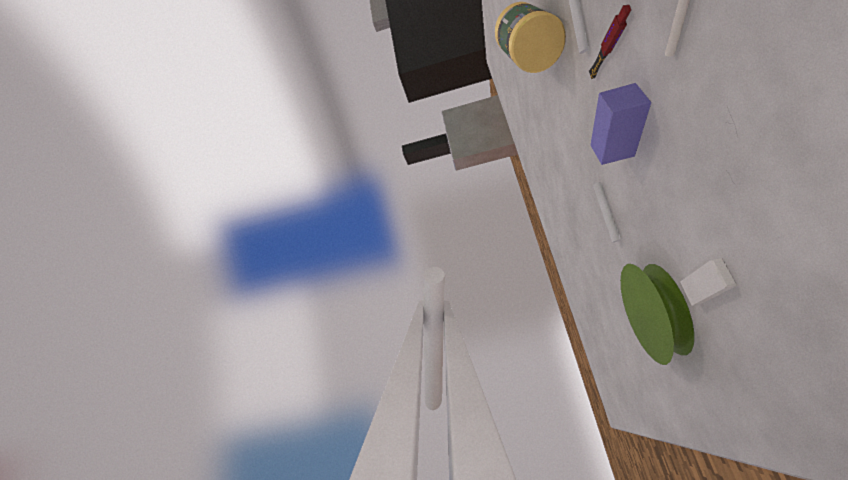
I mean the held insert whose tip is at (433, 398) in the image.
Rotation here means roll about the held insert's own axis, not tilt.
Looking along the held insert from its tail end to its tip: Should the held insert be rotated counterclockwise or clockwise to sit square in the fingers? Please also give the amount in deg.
5 deg counterclockwise
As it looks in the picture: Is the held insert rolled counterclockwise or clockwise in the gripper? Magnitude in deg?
5 deg clockwise
